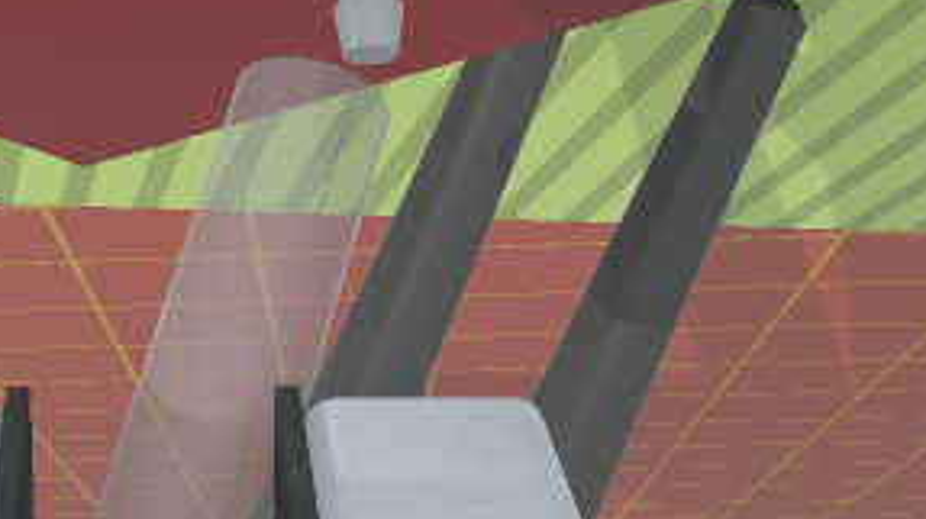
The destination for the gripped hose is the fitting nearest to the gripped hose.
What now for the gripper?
Swing the gripped hose's rear end 16 degrees right and 11 degrees to the far side, pivoting on its leading end. Shift the gripped hose 3.5 mm right and 0.9 mm to the near side. Then push it straight on.
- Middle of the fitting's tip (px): (370, 55)
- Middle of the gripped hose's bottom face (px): (314, 98)
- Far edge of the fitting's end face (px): (370, 64)
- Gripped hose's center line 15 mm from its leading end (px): (248, 309)
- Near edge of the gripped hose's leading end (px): (316, 57)
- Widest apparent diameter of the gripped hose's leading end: 156 px
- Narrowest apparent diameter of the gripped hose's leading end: 77 px
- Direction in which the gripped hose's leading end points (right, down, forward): [0.30, -0.88, 0.36]
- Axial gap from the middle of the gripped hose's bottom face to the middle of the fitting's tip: 2.3 mm
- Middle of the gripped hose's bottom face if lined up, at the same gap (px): (371, 90)
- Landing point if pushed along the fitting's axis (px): (313, 62)
